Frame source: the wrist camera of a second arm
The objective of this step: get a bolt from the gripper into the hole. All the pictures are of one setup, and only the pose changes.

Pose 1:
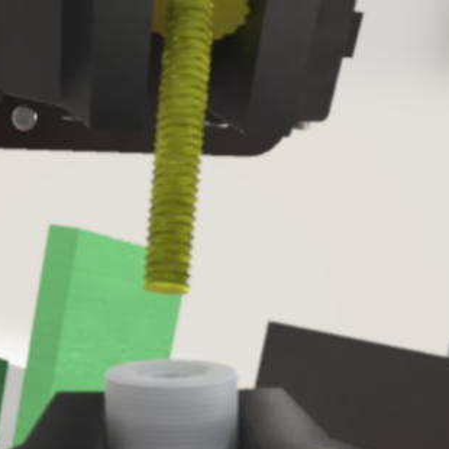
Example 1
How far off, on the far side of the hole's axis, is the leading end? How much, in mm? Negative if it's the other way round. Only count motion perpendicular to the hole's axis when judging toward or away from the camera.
2
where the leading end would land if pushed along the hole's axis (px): [166, 366]

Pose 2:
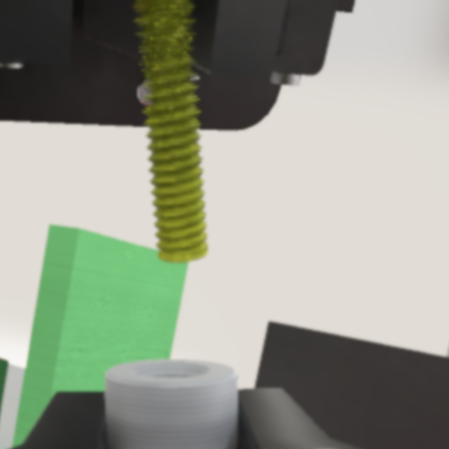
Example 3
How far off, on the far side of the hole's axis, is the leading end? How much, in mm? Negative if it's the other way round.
-2
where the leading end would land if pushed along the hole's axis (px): [183, 372]

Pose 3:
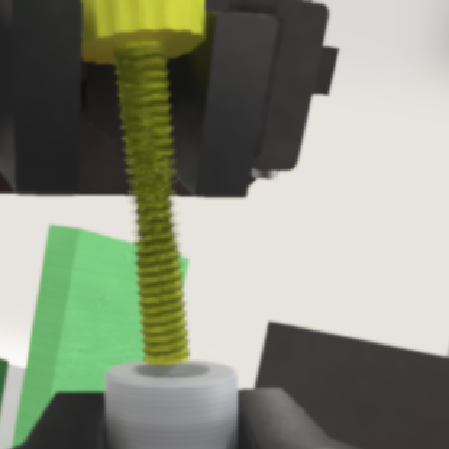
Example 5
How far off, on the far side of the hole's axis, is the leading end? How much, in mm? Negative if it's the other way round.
2
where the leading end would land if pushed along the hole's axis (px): [167, 367]

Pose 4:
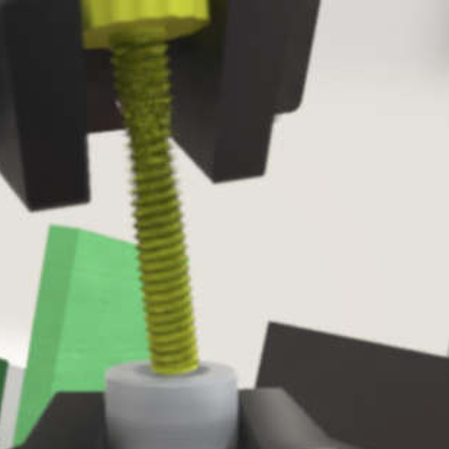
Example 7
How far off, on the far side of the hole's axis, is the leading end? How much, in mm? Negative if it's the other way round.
-2
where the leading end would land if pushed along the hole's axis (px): [175, 372]

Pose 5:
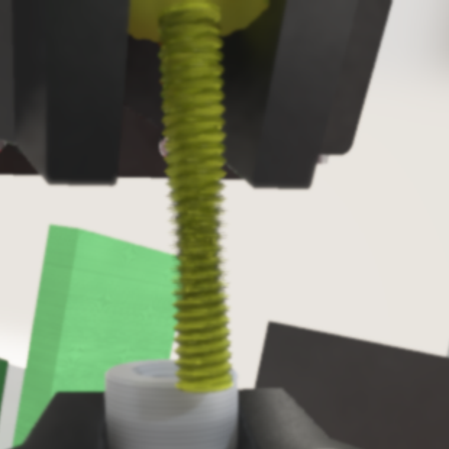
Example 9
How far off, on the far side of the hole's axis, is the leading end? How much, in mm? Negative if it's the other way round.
-11
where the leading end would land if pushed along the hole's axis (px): [204, 389]

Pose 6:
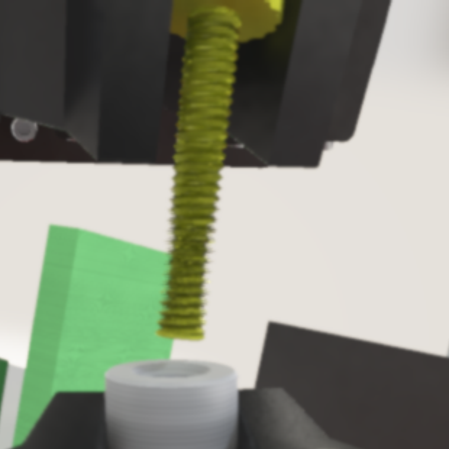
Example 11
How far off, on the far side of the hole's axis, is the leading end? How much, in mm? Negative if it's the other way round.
-1
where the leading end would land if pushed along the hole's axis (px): [180, 371]
